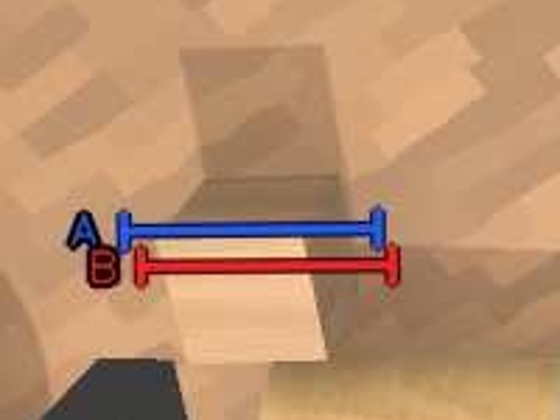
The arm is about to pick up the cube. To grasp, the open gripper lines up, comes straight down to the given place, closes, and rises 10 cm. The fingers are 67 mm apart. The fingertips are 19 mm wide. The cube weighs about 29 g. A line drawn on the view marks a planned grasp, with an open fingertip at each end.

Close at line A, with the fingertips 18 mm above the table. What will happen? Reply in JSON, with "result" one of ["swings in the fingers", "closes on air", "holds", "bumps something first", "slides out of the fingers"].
{"result": "holds"}
